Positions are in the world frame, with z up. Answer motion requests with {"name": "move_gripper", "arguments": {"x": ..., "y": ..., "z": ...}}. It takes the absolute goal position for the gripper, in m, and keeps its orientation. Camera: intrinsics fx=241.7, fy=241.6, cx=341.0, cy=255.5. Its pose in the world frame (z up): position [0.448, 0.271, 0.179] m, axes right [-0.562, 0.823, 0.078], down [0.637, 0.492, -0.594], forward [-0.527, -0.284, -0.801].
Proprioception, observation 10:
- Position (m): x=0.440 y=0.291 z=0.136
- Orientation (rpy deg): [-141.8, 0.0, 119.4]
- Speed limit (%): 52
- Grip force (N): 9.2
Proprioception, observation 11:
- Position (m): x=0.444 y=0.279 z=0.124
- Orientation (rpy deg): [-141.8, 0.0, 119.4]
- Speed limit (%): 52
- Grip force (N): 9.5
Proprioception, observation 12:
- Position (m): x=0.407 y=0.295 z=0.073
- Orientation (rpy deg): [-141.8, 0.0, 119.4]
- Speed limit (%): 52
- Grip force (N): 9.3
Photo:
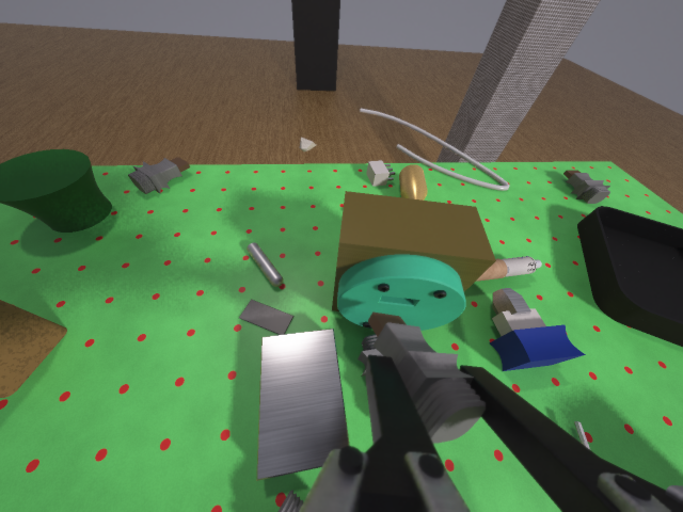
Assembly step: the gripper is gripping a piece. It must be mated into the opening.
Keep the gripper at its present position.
{"name": "move_gripper", "arguments": {"x": 0.407, "y": 0.295, "z": 0.073}}
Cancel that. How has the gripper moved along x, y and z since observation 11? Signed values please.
x=-0.037 y=0.016 z=-0.051
